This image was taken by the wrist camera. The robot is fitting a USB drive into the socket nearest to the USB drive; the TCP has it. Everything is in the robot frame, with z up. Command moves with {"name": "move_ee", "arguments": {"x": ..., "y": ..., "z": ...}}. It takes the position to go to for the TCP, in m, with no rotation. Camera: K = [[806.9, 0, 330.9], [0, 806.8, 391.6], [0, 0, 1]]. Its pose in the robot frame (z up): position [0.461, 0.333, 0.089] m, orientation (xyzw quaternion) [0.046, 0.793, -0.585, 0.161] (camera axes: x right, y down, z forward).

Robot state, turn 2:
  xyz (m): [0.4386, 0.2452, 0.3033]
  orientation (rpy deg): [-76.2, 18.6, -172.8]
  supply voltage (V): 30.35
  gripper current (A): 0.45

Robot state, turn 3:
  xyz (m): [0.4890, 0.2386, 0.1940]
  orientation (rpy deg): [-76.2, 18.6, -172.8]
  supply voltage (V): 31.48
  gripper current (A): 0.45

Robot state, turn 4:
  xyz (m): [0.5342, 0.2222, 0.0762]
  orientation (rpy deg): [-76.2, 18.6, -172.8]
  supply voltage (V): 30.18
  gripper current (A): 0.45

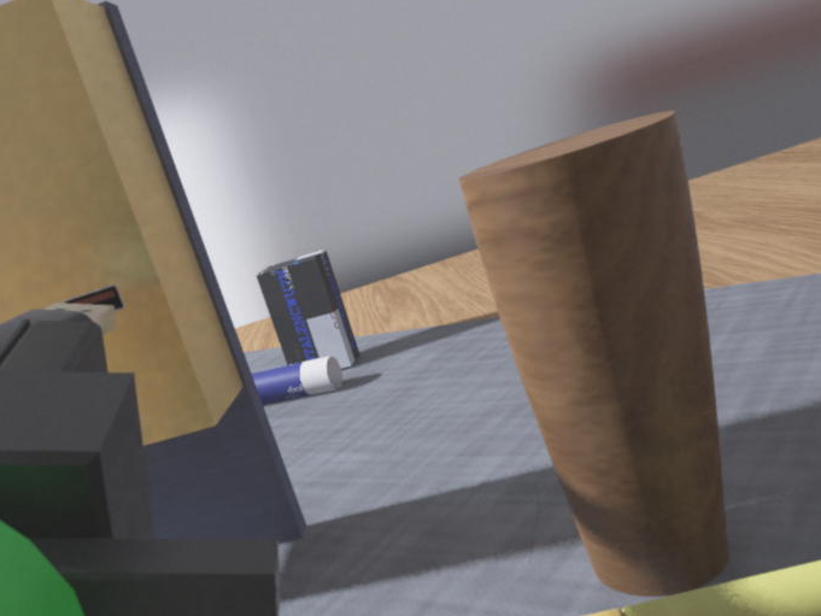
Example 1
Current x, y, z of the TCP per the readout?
[0.5342, 0.2222, 0.0762]
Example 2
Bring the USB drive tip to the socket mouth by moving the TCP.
{"name": "move_ee", "arguments": {"x": 0.5372, "y": 0.2109, "z": 0.0768}}
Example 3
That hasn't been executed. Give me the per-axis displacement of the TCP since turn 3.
[0.0452, -0.0164, -0.1178]
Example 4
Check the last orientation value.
[-76.2, 18.6, -172.8]
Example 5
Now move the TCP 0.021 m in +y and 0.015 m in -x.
{"name": "move_ee", "arguments": {"x": 0.5192, "y": 0.2432, "z": 0.0762}}
